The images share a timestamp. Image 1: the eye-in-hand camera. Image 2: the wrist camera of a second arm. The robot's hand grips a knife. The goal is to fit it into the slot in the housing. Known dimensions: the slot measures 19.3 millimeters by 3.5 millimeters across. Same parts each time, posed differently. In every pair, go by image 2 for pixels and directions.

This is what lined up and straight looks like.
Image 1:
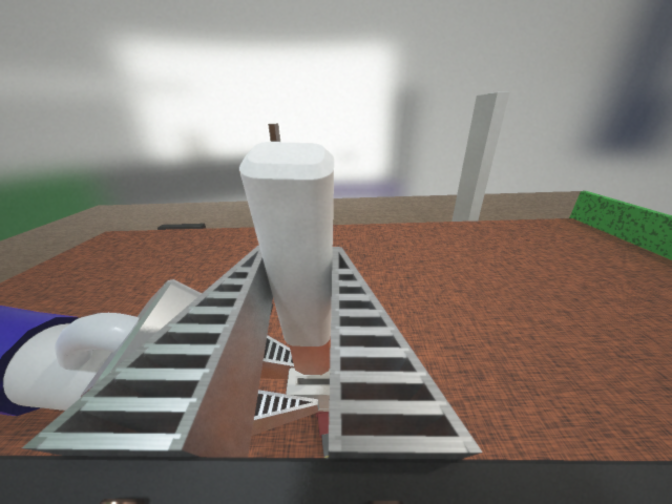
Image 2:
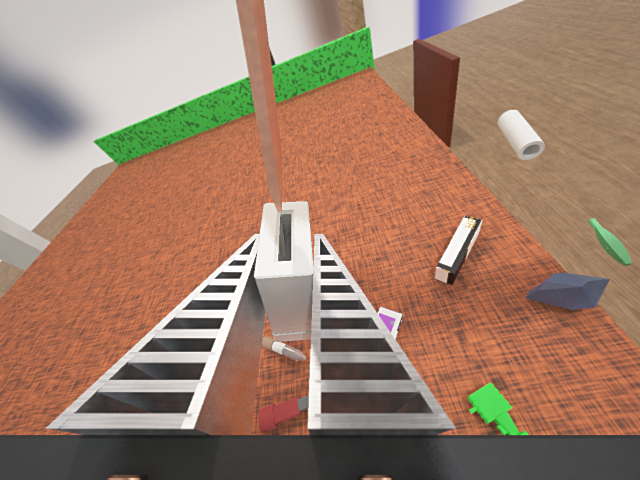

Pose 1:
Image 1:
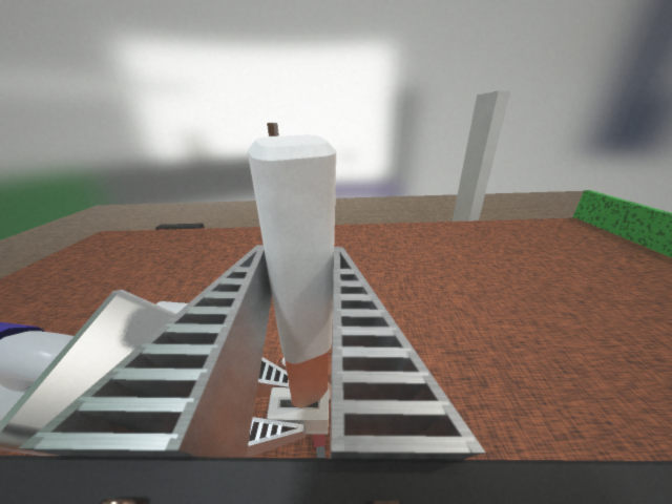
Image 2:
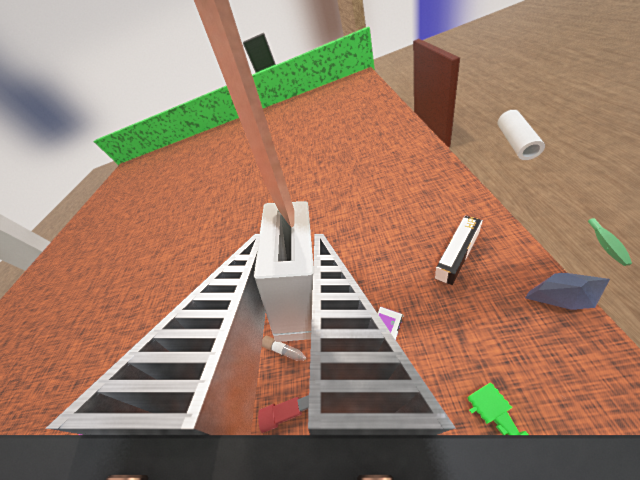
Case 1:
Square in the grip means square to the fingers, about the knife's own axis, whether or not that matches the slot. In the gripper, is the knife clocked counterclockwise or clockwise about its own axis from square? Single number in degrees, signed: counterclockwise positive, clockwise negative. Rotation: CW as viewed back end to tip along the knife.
+24
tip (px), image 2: (286, 218)
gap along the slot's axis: 0.6 mm
